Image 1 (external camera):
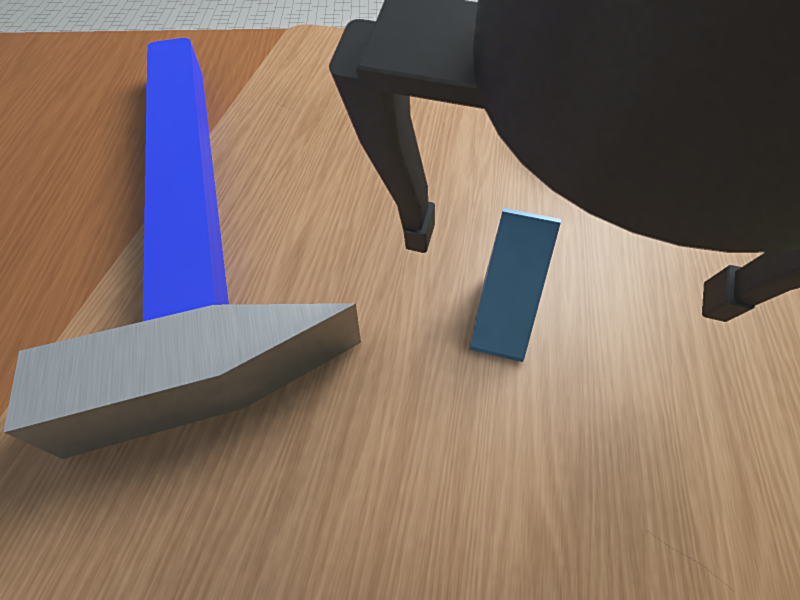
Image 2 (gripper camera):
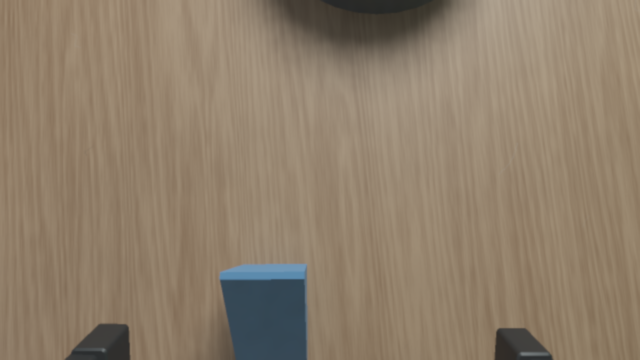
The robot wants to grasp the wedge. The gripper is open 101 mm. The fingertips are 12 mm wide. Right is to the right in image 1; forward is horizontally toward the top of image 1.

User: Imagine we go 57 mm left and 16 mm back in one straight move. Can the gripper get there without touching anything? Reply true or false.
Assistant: true
